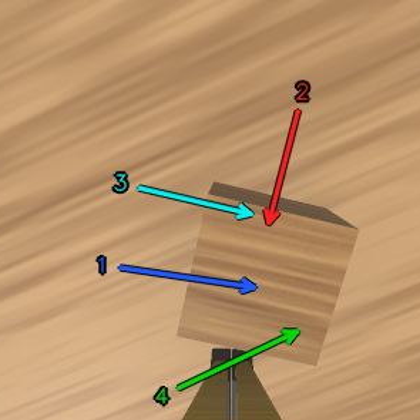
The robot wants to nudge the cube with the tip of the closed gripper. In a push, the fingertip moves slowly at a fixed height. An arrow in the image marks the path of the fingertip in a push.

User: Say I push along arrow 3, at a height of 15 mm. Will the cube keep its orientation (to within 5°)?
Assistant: No.
